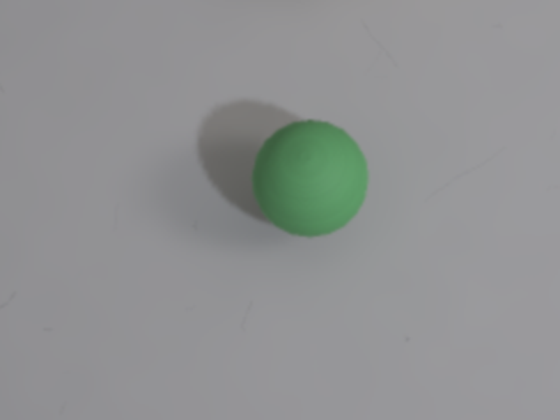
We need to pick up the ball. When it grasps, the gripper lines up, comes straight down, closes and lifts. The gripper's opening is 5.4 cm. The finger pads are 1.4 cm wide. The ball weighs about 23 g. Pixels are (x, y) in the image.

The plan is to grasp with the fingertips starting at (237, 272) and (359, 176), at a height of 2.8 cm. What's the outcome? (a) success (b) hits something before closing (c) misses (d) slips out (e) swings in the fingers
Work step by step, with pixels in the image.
Way in: a finger hits the ball at (346, 155).
Answer: b
